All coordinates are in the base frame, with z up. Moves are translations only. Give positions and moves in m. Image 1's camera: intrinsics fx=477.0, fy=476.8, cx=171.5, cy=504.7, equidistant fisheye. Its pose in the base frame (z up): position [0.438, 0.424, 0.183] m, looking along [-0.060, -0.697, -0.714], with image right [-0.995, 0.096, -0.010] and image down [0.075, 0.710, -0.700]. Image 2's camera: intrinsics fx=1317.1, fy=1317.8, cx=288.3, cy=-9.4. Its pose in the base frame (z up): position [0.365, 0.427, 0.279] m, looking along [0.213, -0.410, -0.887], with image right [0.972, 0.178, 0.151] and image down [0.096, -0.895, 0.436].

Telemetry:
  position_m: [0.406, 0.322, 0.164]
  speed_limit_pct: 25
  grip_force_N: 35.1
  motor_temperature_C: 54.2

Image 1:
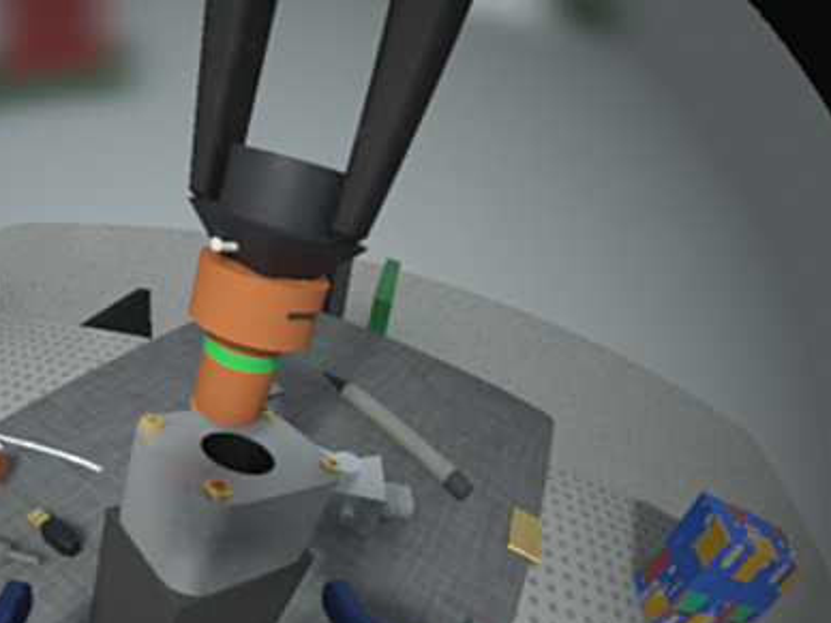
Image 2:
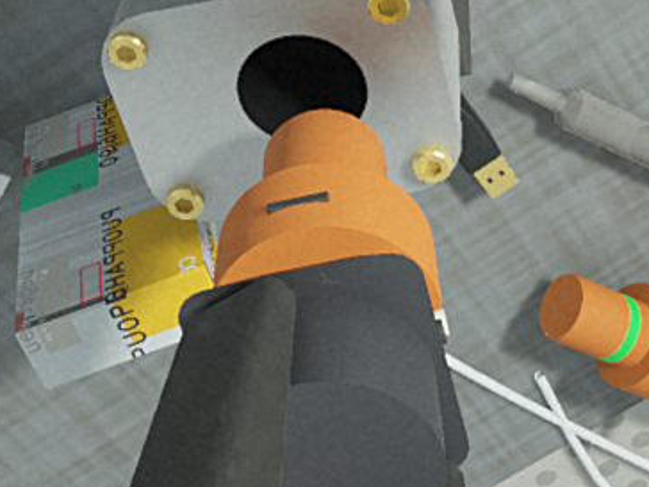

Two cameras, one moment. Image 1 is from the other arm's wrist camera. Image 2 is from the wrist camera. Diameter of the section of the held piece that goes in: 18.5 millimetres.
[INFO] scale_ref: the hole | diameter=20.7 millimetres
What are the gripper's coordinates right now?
[0.406, 0.322, 0.164]
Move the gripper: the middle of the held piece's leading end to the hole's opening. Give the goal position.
[0.403, 0.328, 0.153]
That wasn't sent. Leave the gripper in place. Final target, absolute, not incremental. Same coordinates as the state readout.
[0.406, 0.322, 0.164]
